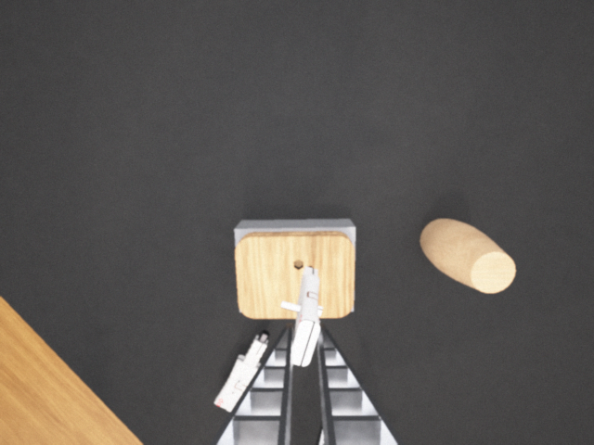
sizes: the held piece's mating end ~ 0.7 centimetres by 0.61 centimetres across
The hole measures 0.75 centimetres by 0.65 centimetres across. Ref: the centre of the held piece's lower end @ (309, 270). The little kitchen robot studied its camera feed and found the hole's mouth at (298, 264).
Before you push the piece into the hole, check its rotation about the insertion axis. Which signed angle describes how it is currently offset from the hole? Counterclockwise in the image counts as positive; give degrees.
-16°
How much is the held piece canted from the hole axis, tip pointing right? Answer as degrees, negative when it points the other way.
3
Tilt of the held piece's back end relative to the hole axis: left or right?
Left
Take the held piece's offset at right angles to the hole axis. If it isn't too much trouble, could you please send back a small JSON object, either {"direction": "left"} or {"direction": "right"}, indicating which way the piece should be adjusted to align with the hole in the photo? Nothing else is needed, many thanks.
{"direction": "left"}
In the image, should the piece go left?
Yes
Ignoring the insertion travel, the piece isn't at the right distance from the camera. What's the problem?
It's too far from the camera.
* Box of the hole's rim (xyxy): [293, 259, 303, 269]
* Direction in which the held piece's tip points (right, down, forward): [0.07, -0.23, 0.97]
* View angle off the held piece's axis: 22°
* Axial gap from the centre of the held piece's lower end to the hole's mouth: 8 mm
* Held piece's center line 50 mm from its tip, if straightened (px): (312, 310)
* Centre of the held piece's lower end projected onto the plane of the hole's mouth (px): (309, 266)
